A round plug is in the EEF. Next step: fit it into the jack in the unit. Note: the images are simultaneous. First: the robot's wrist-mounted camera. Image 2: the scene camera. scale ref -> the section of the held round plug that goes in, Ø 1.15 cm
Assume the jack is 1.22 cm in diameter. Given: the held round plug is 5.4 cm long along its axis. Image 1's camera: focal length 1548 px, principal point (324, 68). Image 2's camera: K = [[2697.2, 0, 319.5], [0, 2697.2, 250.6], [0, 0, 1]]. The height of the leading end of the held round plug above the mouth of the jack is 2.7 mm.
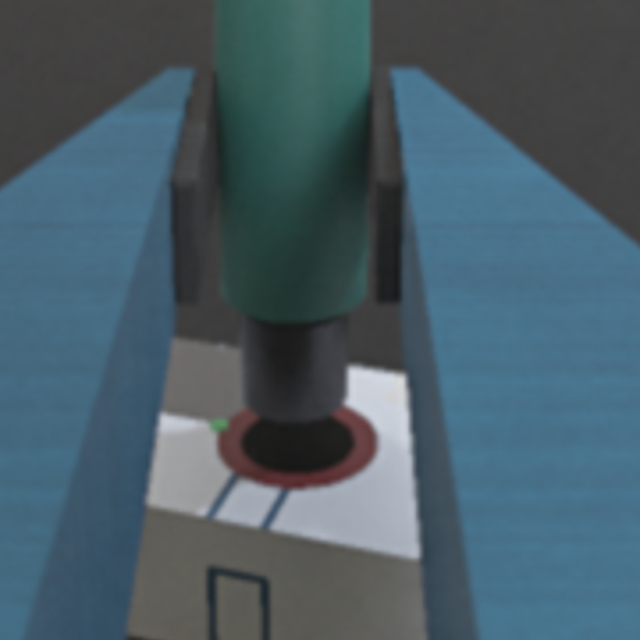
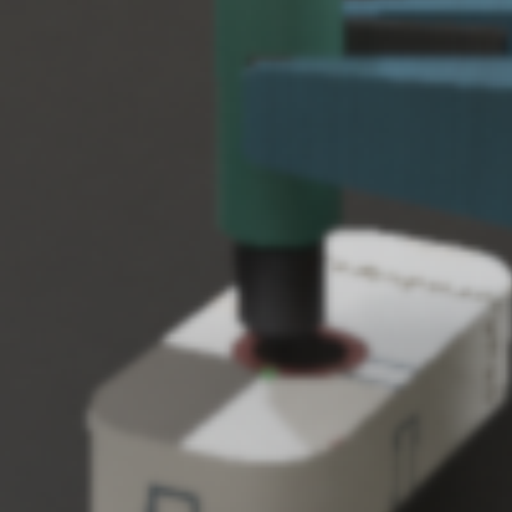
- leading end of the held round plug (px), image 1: (294, 407)
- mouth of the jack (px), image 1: (297, 441)
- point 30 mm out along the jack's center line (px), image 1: (296, 180)
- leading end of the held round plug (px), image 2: (281, 330)
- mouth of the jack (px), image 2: (300, 350)
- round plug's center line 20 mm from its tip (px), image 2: (280, 176)
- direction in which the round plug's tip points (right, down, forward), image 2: [0.00, 0.93, 0.36]
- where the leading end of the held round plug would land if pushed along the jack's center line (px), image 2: (281, 350)
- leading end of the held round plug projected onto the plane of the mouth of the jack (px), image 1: (294, 429)

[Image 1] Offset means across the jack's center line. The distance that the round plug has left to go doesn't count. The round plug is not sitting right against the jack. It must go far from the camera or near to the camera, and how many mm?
Near to the camera, by 2.3 mm.

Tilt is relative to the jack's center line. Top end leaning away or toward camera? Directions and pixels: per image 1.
away

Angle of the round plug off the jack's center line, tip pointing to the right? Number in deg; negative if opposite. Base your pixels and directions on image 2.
1.6

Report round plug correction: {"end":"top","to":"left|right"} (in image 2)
{"end":"top","to":"right"}
